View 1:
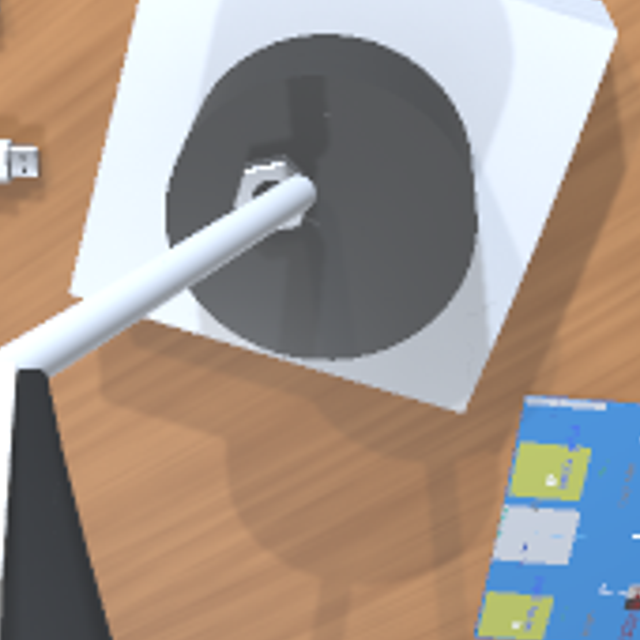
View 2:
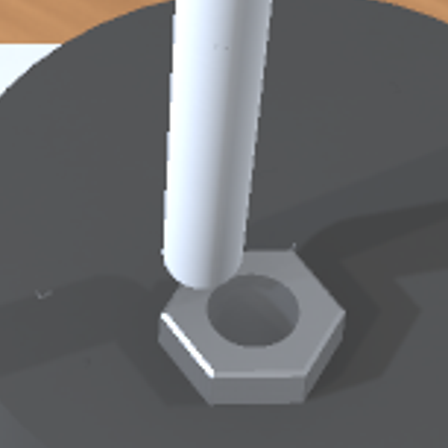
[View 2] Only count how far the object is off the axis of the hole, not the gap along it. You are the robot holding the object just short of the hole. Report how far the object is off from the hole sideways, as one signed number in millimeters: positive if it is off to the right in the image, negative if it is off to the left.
-4.8 mm
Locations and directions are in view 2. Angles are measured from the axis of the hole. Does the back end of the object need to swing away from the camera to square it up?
Yes
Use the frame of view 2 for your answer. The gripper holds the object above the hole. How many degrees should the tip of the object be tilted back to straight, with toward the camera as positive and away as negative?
+20°
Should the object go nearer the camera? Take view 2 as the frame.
Yes
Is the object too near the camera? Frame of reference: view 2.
No
